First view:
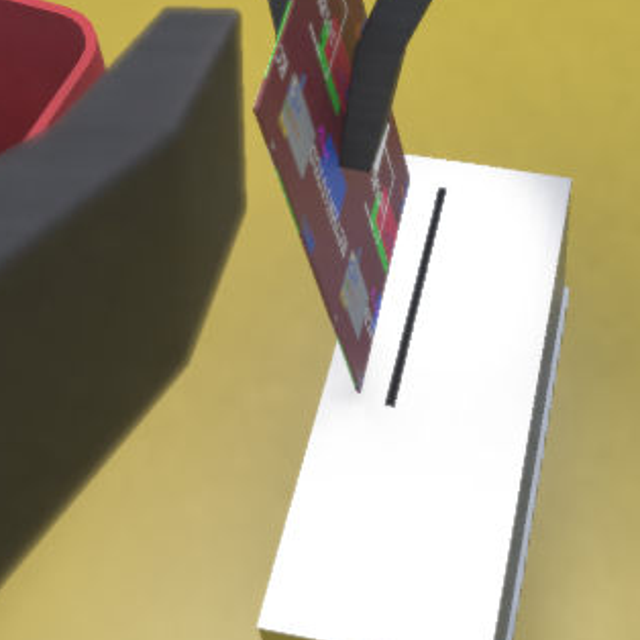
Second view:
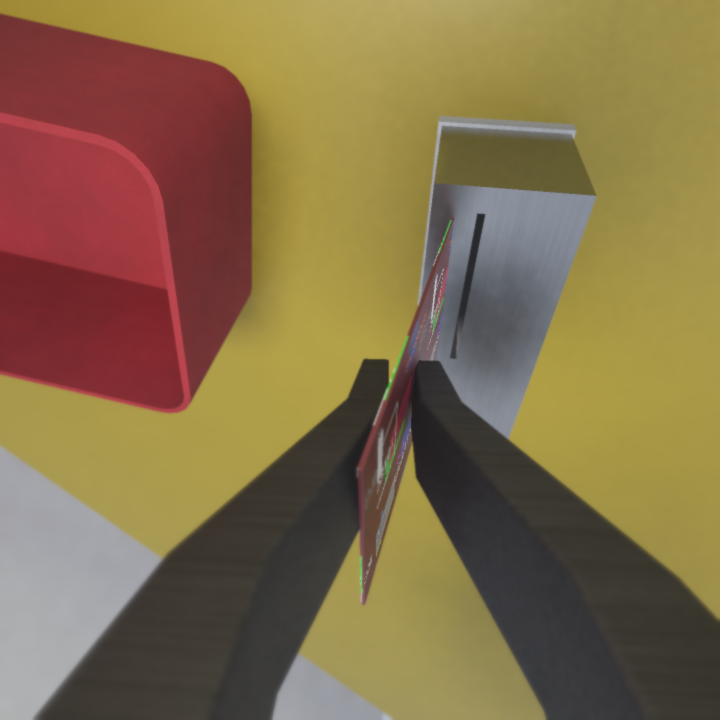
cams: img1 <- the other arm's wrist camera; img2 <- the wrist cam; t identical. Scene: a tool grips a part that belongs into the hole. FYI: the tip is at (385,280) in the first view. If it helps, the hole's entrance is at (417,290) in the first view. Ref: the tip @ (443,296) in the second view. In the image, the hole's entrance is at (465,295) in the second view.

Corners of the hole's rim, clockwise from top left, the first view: (437,186), (447,188), (395,407), (384,405)
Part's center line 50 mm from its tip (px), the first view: (337,126)
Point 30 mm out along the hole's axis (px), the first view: (412,206)
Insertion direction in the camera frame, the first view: [0.03, 0.69, 0.73]
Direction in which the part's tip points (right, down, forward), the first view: [0.17, 0.70, 0.69]
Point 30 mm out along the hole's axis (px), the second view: (464,360)
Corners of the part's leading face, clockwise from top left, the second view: (451,220), (454,221), (436,356), (434,356)
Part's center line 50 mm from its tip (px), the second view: (405,413)
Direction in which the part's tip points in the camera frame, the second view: [0.30, -0.66, 0.69]
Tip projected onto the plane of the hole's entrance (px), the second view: (443,293)
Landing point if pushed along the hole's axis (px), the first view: (386,285)
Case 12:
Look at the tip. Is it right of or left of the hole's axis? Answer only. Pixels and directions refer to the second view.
Left
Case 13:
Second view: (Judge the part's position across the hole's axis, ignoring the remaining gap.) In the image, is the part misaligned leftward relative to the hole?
Yes
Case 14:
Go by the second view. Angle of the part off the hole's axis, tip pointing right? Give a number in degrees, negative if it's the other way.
+8
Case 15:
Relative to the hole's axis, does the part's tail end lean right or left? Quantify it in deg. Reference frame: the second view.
Left, 8°
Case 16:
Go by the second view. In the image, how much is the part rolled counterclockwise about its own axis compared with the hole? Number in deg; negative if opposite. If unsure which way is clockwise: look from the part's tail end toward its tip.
+1
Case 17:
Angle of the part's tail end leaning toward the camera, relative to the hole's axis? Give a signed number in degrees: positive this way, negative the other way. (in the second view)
+1
